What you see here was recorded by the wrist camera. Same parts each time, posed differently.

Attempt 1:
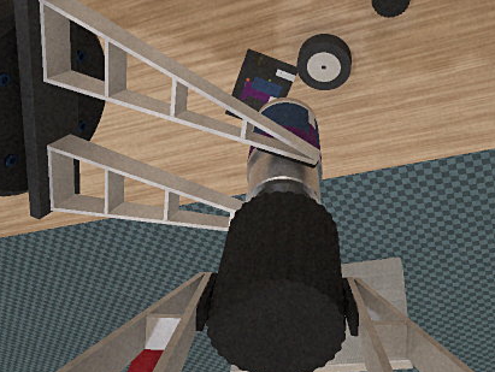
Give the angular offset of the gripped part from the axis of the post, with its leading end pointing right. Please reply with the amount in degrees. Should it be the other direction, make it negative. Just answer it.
2

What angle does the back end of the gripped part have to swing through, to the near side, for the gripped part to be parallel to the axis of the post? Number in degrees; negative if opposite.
1

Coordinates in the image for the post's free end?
(283, 210)

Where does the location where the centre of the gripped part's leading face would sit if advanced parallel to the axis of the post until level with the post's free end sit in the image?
(284, 196)

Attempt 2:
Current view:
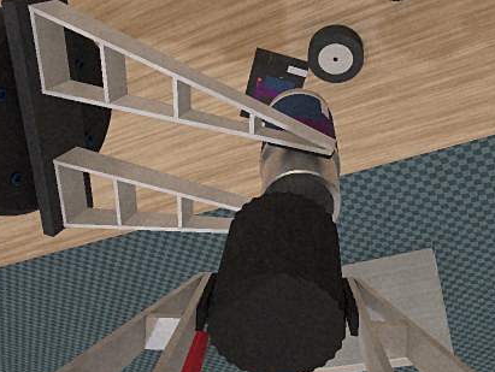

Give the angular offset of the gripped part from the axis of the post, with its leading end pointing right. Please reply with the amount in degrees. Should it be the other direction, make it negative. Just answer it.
2

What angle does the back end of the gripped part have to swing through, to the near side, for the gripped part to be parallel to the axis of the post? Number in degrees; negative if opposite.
-1

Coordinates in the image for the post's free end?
(300, 206)

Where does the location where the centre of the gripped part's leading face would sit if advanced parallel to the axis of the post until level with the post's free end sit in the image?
(284, 213)

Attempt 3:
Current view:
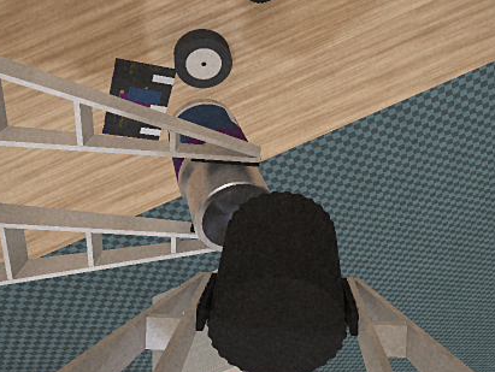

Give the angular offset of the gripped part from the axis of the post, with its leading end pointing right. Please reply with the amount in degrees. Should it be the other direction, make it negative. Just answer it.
19

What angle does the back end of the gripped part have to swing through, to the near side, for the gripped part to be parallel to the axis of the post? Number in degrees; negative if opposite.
-6

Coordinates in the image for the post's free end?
(236, 218)

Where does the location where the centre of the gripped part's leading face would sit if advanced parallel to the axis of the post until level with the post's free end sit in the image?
(268, 212)

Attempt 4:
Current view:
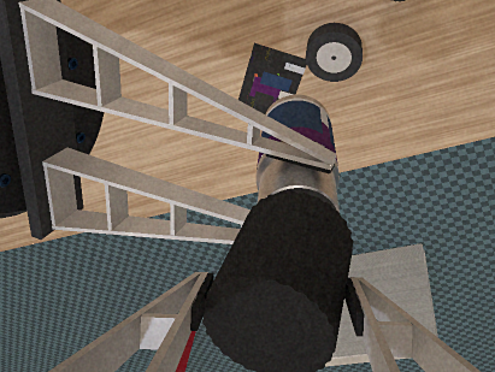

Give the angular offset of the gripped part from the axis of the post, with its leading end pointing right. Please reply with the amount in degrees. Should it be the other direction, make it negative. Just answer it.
13

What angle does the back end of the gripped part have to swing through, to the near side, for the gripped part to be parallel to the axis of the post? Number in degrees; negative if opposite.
0

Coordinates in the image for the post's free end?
(298, 222)

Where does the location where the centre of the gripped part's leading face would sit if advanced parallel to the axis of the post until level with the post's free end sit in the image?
(297, 222)

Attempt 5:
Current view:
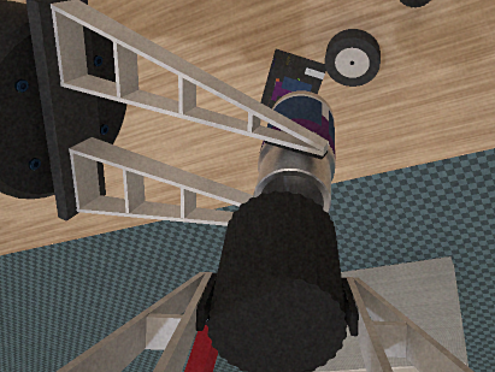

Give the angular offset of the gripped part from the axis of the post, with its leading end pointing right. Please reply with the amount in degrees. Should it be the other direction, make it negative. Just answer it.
-4

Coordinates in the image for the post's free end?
(291, 203)

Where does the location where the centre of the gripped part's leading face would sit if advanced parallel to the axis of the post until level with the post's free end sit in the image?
(286, 200)

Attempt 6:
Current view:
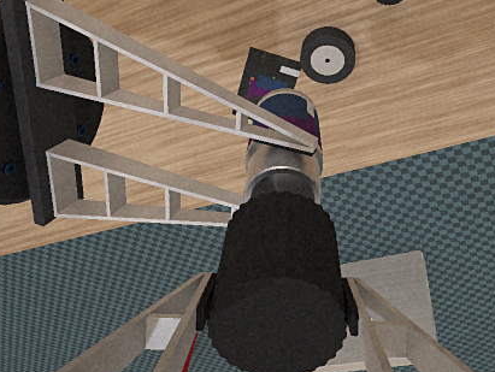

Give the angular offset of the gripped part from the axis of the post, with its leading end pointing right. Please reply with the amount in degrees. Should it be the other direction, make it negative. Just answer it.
0

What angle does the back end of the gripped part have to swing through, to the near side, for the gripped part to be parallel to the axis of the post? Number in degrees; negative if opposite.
0

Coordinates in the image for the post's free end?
(282, 201)

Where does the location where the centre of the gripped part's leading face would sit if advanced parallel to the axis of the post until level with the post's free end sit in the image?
(282, 201)

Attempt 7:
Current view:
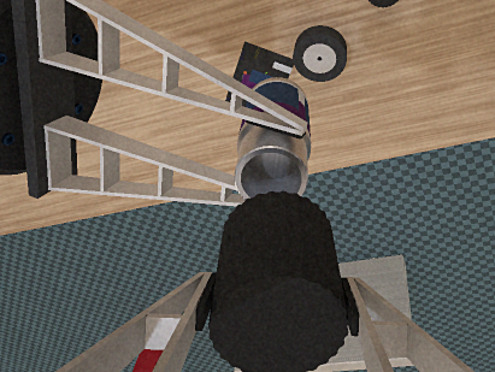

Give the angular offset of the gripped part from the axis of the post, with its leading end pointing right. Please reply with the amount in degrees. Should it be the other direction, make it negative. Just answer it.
-3

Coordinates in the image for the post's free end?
(271, 179)

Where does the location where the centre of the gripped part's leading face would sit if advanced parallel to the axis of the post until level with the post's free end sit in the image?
(280, 183)

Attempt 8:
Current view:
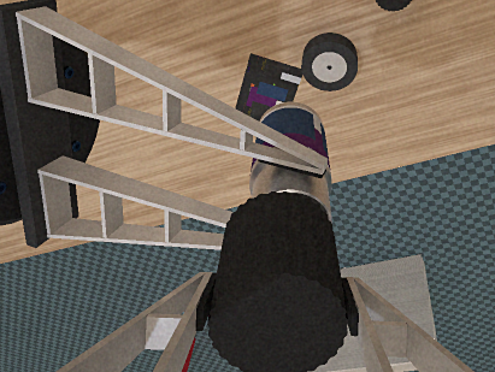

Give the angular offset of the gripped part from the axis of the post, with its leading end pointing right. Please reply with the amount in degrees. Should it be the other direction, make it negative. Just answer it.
-1

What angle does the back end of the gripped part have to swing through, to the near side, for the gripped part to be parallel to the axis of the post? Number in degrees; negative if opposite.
-1

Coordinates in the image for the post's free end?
(290, 226)

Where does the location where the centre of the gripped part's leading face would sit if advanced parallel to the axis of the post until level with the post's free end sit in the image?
(279, 223)
